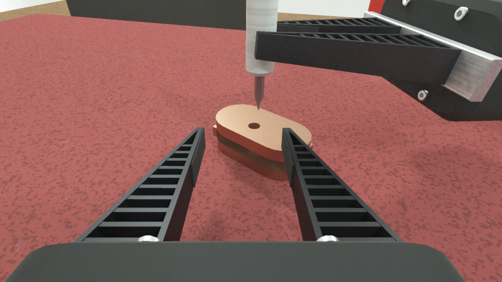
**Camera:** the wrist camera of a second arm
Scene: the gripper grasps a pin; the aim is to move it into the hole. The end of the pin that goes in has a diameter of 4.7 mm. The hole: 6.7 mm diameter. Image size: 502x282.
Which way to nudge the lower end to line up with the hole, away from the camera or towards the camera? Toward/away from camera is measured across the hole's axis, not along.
away

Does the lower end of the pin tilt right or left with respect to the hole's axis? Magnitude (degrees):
0°

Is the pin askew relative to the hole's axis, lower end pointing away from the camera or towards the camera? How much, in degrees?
2° towards

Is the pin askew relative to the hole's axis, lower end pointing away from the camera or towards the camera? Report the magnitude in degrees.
2° towards
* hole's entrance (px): x=254, y=125
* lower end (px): x=258, y=109
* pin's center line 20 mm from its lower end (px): x=259, y=69
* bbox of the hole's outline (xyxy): [248, 122, 260, 129]
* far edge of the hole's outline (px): x=254, y=122
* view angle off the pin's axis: 64°
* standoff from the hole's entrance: 14.7 mm
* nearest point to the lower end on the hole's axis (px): x=254, y=101
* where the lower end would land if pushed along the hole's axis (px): x=257, y=134
